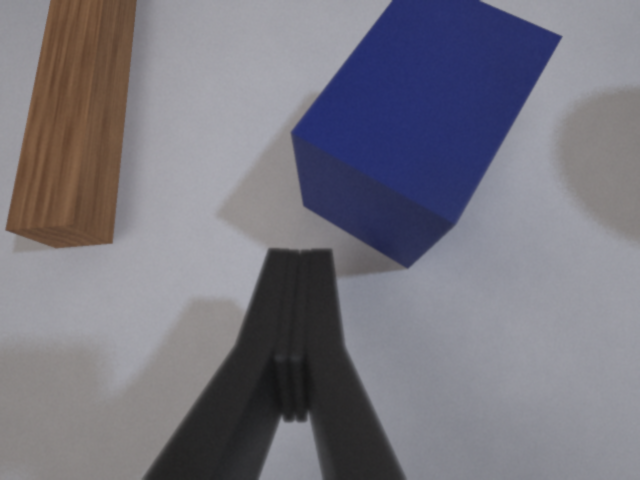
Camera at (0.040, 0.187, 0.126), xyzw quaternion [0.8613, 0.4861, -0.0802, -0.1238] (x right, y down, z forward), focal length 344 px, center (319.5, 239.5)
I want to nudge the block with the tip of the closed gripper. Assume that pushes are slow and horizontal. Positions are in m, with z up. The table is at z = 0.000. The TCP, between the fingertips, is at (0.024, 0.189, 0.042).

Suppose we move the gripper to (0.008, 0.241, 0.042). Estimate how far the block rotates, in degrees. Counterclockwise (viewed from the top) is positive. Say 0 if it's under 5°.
21

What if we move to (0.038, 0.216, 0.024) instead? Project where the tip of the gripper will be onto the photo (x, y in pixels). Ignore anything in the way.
(409, 286)

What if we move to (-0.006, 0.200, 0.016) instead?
(292, 206)

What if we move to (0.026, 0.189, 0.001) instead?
(312, 306)

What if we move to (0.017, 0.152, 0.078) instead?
(25, 332)
